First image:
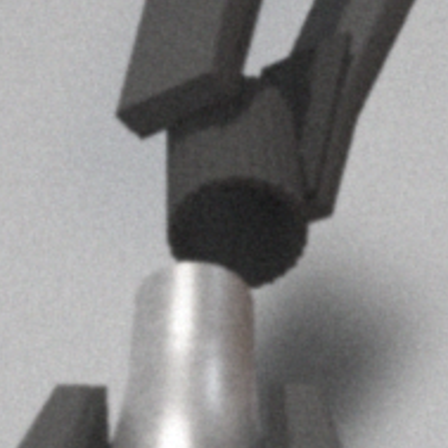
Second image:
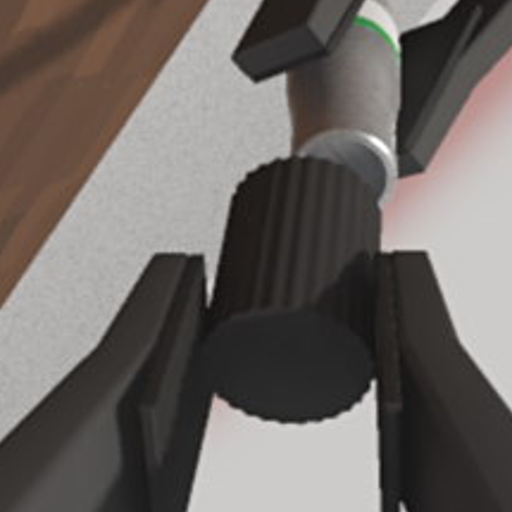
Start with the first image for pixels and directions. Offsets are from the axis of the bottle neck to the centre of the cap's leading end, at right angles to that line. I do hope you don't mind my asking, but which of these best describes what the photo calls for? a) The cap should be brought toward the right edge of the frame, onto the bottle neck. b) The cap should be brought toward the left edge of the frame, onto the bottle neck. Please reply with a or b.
b

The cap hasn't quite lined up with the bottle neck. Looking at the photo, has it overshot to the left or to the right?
It has overshot to the right.

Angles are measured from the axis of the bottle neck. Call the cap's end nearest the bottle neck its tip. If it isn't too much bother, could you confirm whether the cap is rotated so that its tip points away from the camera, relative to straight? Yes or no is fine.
No

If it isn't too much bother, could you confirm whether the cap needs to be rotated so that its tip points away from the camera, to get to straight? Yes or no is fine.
Yes

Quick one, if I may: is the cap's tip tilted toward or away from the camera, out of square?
Toward

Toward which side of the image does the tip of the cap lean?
Right

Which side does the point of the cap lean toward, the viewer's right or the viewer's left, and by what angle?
The viewer's right, 3°

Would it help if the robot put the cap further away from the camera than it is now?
No

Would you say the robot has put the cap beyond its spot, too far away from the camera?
Yes

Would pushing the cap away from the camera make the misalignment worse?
Yes
